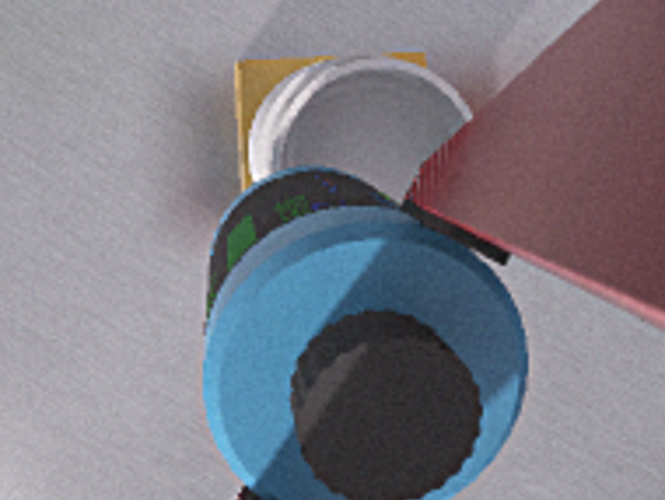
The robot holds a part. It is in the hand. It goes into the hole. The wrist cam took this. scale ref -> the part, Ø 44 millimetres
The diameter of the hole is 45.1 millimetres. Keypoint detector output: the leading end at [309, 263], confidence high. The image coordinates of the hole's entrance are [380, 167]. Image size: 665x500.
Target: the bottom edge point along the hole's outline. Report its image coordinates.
[379, 265]

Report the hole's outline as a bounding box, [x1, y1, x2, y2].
[281, 67, 475, 265]

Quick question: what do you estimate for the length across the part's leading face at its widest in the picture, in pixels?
179 px

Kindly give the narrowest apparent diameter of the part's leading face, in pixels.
173 px

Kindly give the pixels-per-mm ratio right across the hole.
4.3

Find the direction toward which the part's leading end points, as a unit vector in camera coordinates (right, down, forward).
[-0.11, -0.04, 0.99]

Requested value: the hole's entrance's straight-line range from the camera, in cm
18.6 cm

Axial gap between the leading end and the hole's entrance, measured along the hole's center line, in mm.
Can't tell exactly from nearly end-on: roughly 0 to 12 mm. A look from the side would help.

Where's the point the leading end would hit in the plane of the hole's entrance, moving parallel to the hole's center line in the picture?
[307, 261]

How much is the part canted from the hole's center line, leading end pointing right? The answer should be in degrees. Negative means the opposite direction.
1.2

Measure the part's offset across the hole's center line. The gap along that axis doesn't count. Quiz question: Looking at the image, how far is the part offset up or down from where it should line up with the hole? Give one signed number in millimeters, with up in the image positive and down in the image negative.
-21.0 mm

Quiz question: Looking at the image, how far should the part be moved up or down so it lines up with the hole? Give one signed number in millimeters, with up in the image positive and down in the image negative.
+21.0 mm

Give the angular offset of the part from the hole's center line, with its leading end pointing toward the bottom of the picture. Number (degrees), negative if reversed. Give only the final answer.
-0.7

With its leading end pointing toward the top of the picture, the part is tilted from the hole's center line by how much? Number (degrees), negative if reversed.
0.7
